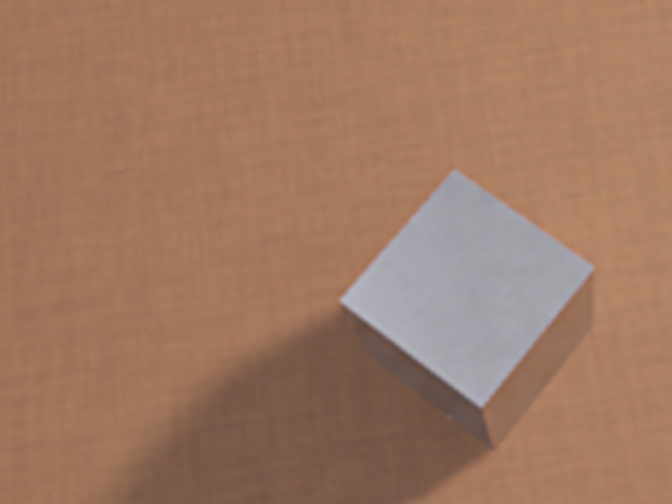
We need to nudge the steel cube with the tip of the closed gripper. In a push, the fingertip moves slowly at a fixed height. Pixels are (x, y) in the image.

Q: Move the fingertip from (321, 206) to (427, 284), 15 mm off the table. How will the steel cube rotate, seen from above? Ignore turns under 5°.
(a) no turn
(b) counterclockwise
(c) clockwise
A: a
